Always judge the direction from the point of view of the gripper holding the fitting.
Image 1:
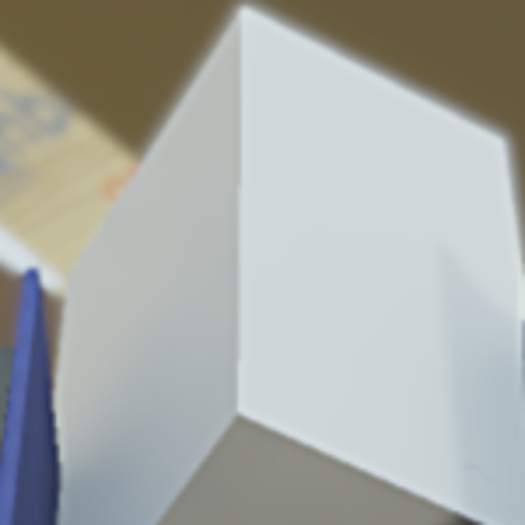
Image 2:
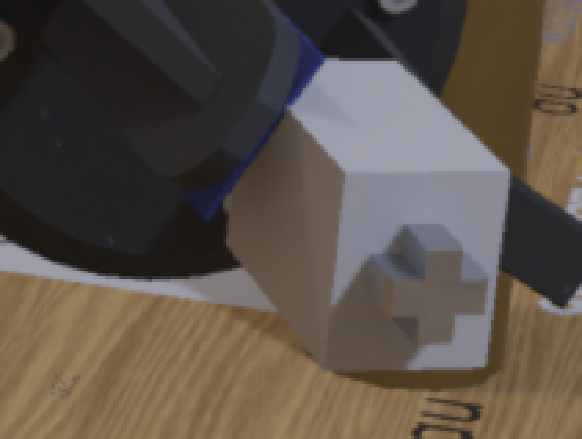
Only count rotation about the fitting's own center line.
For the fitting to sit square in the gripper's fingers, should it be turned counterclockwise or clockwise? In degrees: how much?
Counterclockwise, 32°

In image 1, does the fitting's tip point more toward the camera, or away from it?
Away
